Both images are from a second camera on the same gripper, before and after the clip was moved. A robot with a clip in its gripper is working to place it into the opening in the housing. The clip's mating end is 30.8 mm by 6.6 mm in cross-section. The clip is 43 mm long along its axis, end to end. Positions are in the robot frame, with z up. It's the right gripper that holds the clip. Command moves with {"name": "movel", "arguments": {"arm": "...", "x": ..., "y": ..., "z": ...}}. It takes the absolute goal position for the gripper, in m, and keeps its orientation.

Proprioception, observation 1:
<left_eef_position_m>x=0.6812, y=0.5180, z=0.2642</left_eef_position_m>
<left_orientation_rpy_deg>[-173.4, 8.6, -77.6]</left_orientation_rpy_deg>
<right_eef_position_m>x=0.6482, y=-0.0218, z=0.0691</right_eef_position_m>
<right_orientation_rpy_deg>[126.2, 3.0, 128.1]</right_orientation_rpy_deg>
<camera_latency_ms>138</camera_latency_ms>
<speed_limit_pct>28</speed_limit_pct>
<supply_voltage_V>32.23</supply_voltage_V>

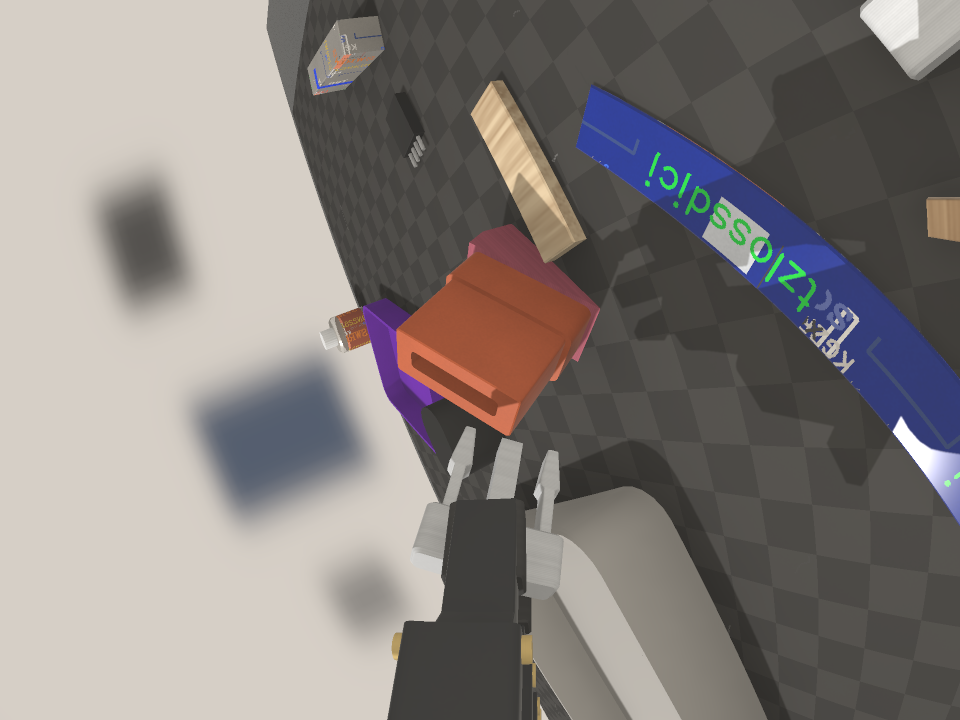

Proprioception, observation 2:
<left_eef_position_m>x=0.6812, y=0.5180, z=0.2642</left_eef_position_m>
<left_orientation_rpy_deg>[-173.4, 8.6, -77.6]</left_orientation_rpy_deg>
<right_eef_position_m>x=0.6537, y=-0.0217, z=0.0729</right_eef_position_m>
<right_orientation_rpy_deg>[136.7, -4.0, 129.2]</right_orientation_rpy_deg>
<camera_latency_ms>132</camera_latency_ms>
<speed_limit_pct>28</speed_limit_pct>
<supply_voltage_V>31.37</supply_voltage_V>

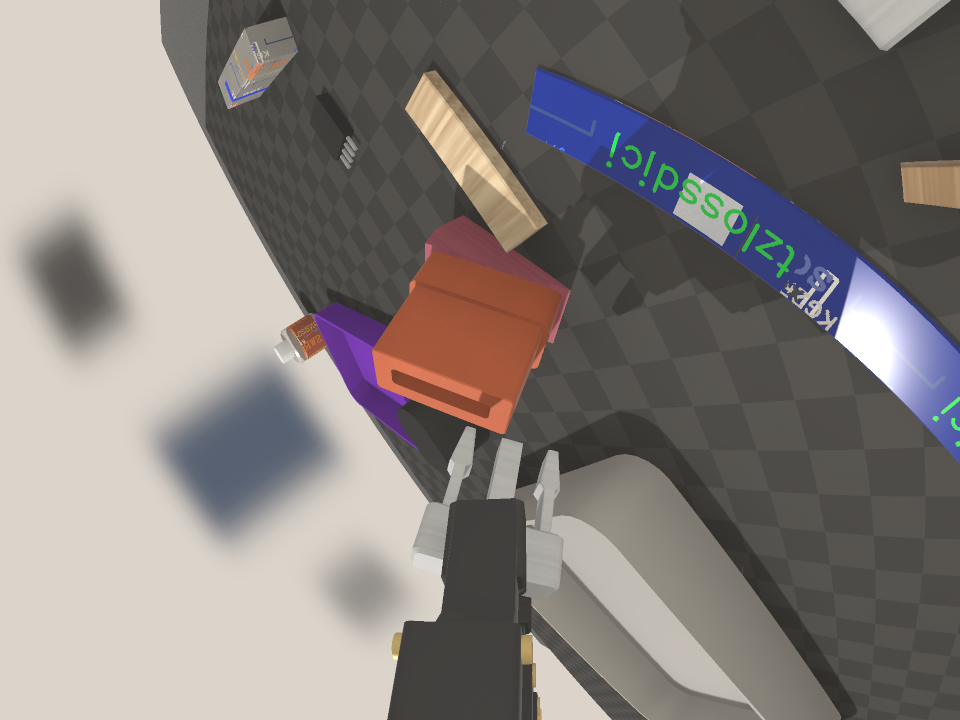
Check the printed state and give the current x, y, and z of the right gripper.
x=0.6537, y=-0.0217, z=0.0729

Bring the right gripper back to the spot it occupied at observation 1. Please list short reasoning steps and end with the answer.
Now at x=0.6537, y=-0.0217, z=0.0729
Move by x=-0.0055, y=-0.0001, z=-0.0038
x: 0.6537 - 0.0055 = 0.6482
y: -0.0217 - 0.0001 = -0.0218
z: 0.0729 - 0.0038 = 0.0691
Answer: {"name": "movel", "arguments": {"arm": "right", "x": 0.6482, "y": -0.0218, "z": 0.0691}}

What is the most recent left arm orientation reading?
[-173.4, 8.6, -77.6]

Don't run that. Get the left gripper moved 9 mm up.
{"name": "movel", "arguments": {"arm": "left", "x": 0.6812, "y": 0.5180, "z": 0.2732}}
